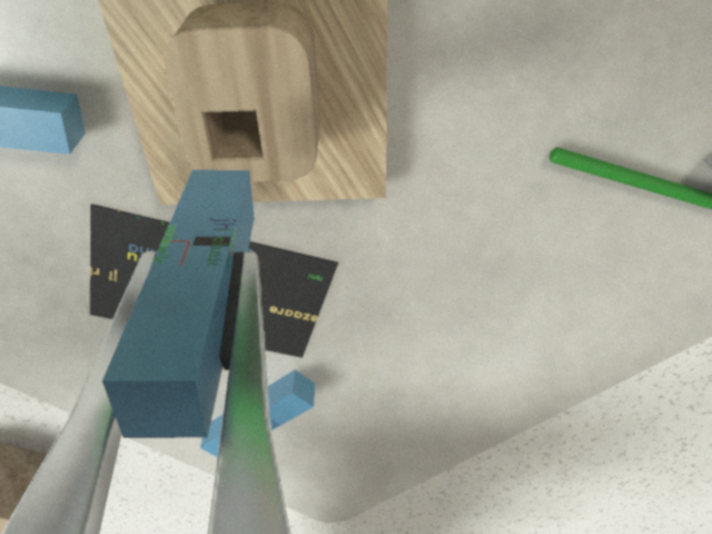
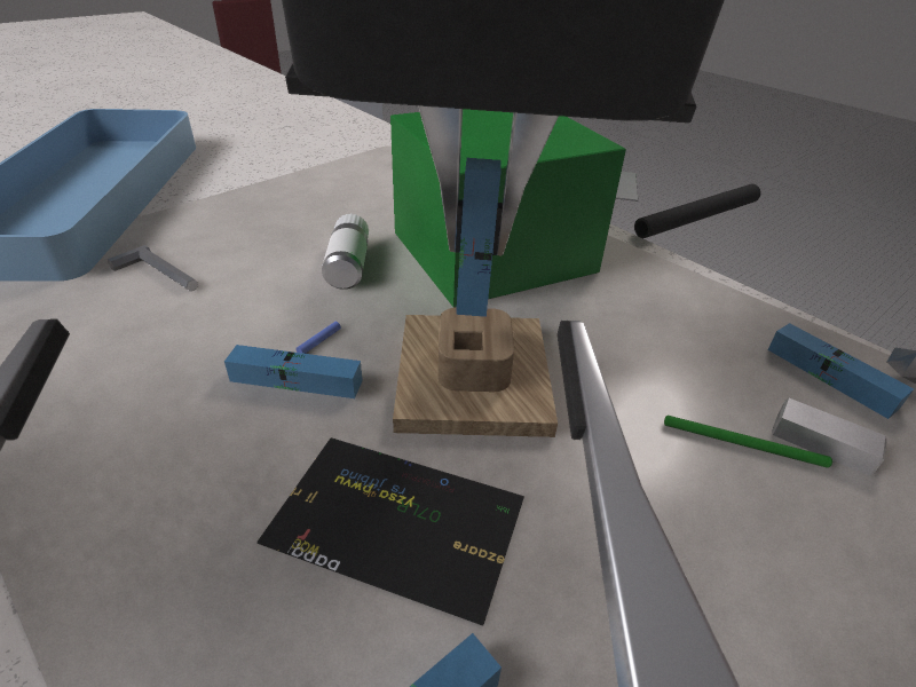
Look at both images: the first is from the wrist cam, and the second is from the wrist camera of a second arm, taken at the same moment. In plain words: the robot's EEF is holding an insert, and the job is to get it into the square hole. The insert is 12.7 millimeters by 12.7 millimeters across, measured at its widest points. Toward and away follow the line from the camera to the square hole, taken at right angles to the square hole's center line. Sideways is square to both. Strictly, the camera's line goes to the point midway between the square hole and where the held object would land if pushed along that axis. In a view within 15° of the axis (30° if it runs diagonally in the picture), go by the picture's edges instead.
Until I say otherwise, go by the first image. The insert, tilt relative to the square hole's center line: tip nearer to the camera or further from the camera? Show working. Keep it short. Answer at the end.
Tip at (224, 194)
50 mm back along its center line: (175, 353)
If it were straight, that would be at (171, 364)
The difference has a component of 11.0 px nearer to the camera
At about 3.98 px/mm, that's 11.0 / 3.98 = 2.8 mm
Its tail end leans asin(2.8 / 50) = 3° that way, so its tip points further from the camera
=> Further

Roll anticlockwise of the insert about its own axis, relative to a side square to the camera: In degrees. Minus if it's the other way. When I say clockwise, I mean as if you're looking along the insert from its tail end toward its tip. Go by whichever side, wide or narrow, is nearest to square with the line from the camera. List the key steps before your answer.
Across its tip, its midline runs from (196, 194) to (252, 195)
Square to the camera, that would run from (196, 185) to (251, 203)
So it's rolled about 21° anticlockwise
=> 21

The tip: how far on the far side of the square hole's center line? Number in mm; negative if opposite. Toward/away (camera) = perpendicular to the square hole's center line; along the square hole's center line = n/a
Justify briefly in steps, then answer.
The first image: tip at (224, 194), square hole at (234, 136)
The second image: tip at (471, 307), square hole at (468, 340)
Let g be the gap along the axis, d the offset away from the first image's camera, and s the offset to the right in the first image
s ≈ 2.0 mm
In the first image it looks 13.1 mm out along the axis: 0.49 g + 0.87 d - 0.01 s = 13.1
In the second image it looks 13.9 mm out along the axis: 0.79 g - 0.57 d - 0.24 s = 13.9
Solving: g = 20.7 mm, d = 3.4 mm
=> 3.4

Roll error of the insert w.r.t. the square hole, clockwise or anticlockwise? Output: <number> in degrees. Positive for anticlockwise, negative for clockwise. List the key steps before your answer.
Across its tip, its midline runs from (196, 194) to (252, 195)
Matched to the square hole, that would run from (196, 196) to (252, 193)
So it's rolled about 3° clockwise
=> -3

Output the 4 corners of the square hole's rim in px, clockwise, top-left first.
(203, 113), (256, 111), (263, 158), (213, 159)

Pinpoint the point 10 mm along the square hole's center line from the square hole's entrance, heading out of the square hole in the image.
(227, 156)

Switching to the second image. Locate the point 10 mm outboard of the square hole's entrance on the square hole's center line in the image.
(469, 322)

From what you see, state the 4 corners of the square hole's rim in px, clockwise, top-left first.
(454, 331), (482, 332), (483, 349), (454, 348)

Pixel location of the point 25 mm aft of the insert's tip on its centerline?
(476, 254)

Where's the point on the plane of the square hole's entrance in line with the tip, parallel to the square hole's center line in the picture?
(469, 345)

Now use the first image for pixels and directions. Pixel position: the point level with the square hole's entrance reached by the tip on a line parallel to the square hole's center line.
(238, 150)

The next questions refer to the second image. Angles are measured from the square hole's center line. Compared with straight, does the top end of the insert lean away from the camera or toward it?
away

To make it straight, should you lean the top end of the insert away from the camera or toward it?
toward

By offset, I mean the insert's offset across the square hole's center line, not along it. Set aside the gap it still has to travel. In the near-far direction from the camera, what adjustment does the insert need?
Move it farther from the camera.
